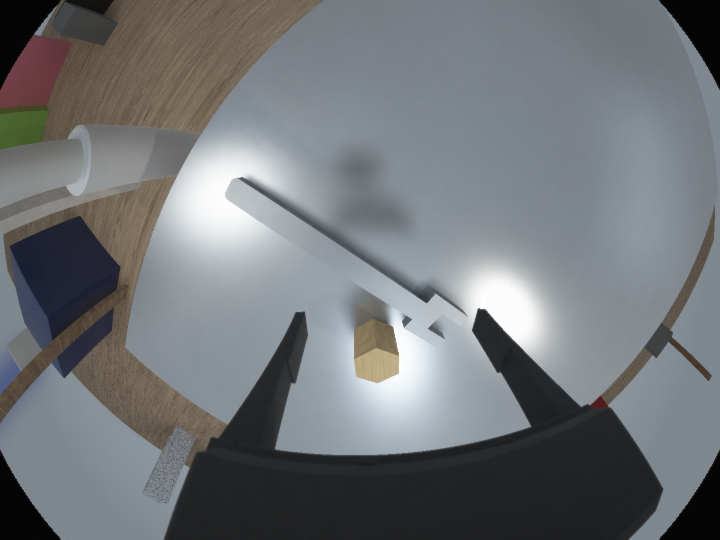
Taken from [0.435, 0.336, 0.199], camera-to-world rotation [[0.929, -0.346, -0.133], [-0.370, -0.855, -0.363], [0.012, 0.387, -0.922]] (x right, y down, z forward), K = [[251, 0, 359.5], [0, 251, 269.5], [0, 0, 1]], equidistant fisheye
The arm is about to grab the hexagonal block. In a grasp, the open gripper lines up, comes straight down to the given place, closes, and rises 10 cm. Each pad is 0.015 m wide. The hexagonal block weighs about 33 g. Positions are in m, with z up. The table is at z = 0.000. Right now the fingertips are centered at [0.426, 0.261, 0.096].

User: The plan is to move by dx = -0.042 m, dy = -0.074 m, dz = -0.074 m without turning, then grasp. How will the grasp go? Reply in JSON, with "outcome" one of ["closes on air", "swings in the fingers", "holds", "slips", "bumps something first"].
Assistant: {"outcome": "holds"}
